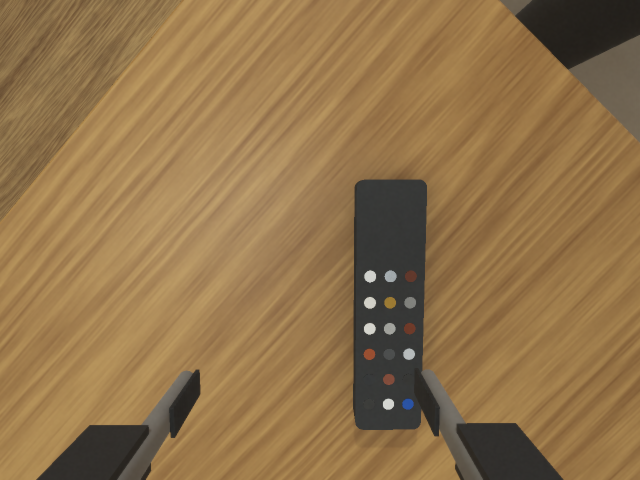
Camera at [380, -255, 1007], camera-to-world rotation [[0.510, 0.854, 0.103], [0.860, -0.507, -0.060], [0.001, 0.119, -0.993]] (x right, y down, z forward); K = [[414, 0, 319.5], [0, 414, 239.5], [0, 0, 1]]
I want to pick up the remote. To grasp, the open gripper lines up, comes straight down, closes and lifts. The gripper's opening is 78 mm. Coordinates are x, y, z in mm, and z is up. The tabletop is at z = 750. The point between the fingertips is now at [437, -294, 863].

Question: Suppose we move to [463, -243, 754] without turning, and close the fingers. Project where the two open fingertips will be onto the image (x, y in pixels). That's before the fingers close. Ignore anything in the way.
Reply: [341, 296] and [465, 295]

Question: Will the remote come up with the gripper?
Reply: Yes.

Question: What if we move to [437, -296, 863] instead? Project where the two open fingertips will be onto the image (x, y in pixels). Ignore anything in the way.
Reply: [194, 384] and [408, 383]

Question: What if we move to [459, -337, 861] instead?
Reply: [137, 479] and [341, 478]

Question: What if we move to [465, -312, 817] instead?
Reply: [228, 403] and [388, 402]

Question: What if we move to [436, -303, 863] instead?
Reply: [177, 391] and [390, 390]

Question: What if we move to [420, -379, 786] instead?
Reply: [95, 366] and [235, 365]

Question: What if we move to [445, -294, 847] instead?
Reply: [222, 379] and [413, 378]

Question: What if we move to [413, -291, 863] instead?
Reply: [171, 322] and [388, 321]
